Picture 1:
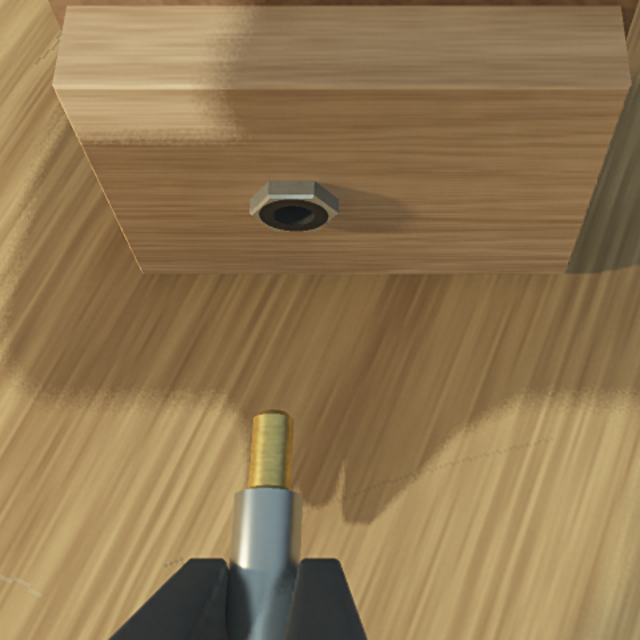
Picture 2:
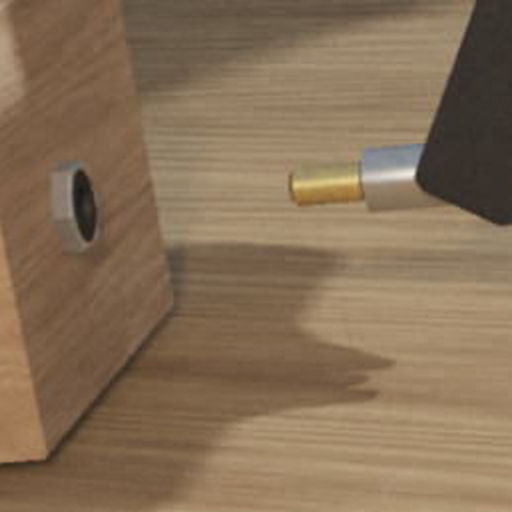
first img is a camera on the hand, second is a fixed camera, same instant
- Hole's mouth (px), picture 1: (293, 215)
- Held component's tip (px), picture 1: (274, 413)
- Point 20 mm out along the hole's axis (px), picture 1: (287, 341)
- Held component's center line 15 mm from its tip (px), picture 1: (267, 528)
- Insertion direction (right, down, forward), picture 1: [0.00, -0.86, 0.50]
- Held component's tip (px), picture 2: (291, 187)
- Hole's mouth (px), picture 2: (84, 205)
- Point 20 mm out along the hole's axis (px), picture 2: (221, 193)
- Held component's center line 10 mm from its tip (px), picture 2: (361, 181)
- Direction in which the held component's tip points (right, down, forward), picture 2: [-0.99, 0.07, 0.10]
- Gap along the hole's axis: 30 mm
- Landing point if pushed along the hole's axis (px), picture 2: (81, 206)
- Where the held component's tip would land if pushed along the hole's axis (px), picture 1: (284, 214)
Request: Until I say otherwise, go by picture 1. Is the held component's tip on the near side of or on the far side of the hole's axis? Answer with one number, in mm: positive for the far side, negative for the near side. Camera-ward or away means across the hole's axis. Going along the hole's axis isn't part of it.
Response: 0
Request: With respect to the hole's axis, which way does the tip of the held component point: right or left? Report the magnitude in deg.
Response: 1 degree right
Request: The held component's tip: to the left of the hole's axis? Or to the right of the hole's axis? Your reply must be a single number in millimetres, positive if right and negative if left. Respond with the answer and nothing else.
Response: -1
